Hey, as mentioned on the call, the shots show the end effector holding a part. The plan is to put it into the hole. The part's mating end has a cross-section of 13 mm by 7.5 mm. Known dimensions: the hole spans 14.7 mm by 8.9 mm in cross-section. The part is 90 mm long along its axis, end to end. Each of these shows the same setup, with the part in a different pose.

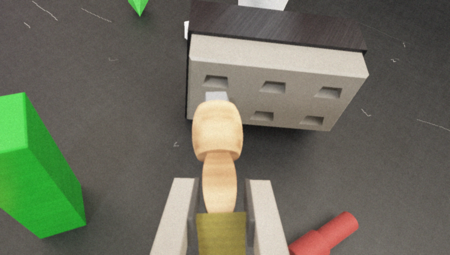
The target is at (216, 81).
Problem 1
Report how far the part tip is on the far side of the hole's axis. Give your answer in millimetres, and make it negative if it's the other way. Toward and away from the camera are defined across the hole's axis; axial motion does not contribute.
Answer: -5.7
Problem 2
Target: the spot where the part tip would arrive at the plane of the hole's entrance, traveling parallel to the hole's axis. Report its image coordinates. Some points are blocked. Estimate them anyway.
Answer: (216, 73)

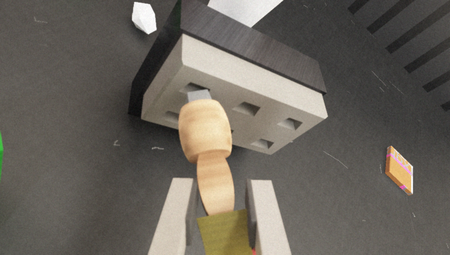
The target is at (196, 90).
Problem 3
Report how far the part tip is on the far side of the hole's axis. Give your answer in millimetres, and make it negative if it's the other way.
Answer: -1.5
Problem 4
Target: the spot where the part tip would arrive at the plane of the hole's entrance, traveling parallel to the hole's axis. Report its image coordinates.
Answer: (197, 88)

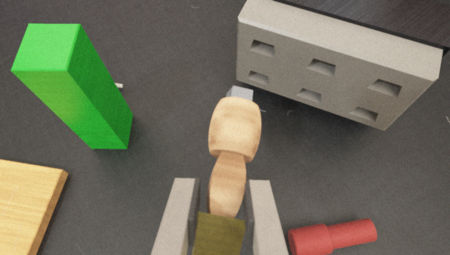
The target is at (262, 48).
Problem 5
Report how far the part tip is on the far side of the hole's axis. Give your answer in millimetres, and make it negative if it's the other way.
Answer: -1.8
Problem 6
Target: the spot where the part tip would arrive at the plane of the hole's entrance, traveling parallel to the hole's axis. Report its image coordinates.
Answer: (263, 45)

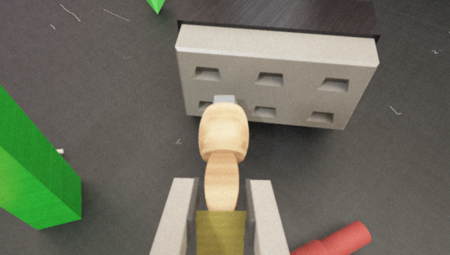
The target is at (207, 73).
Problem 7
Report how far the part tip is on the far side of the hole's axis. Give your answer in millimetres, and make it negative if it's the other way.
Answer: 5.4
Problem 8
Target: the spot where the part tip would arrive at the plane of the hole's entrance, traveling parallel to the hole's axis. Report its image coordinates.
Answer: (226, 85)

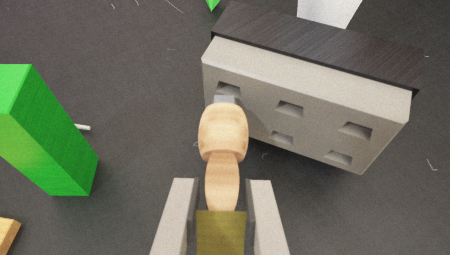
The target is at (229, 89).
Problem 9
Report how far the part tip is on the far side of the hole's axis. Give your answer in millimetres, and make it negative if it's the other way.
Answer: 3.3
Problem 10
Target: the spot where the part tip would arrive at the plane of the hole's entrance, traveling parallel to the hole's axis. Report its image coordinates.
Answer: (227, 93)
